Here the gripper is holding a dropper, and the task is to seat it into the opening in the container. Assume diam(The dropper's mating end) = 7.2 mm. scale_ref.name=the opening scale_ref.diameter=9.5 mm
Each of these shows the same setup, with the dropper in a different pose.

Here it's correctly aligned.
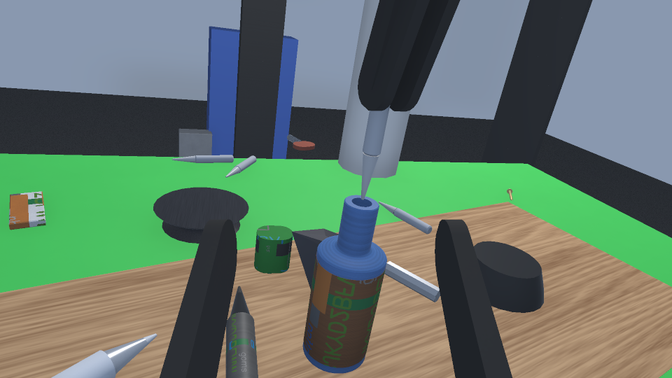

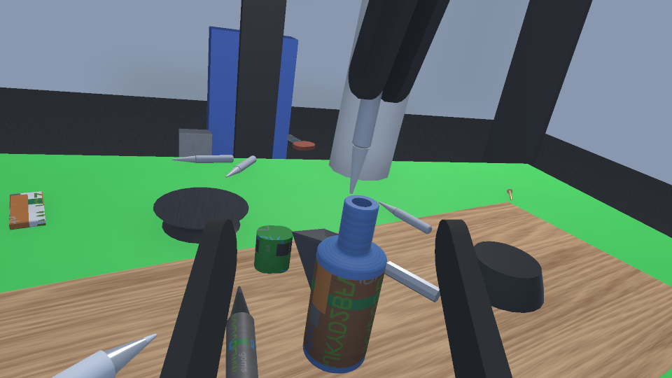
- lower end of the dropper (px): (351, 193)

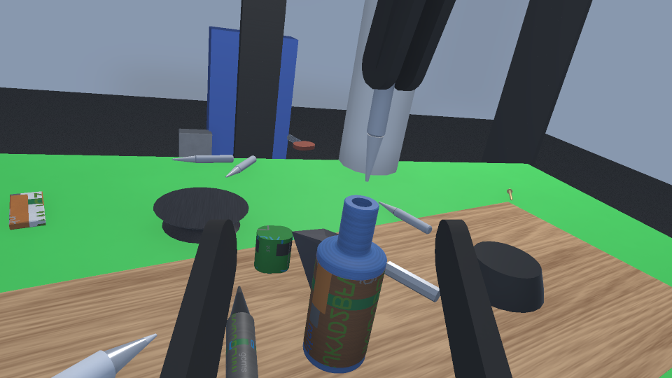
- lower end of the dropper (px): (366, 181)

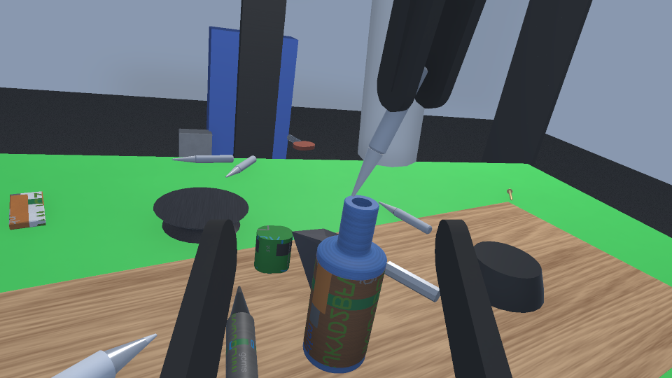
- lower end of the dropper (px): (352, 195)

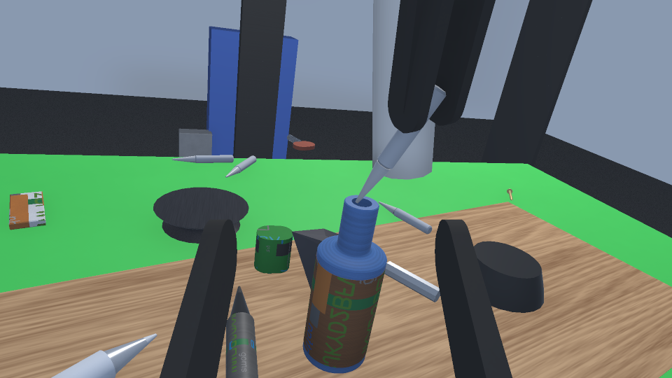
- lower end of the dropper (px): (356, 202)

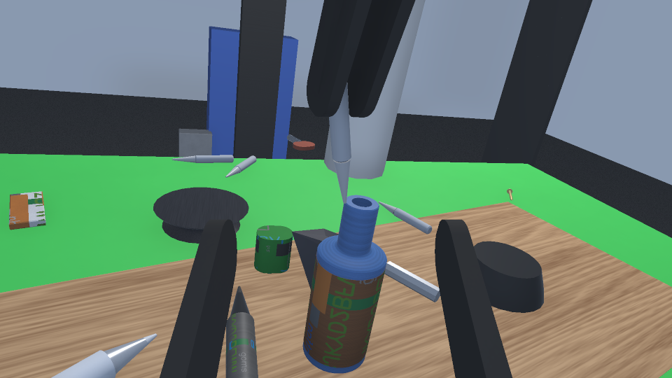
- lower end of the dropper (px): (344, 202)

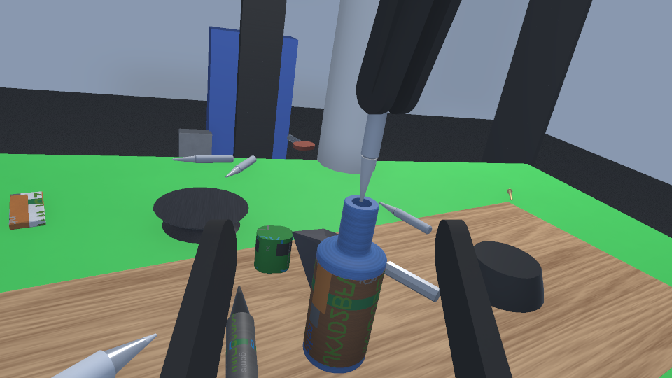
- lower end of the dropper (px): (361, 201)

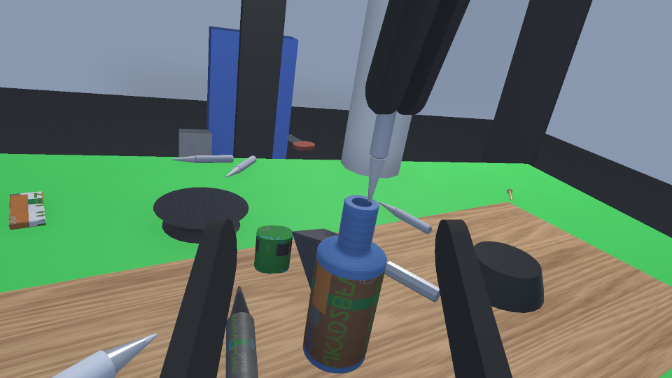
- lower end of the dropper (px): (369, 201)
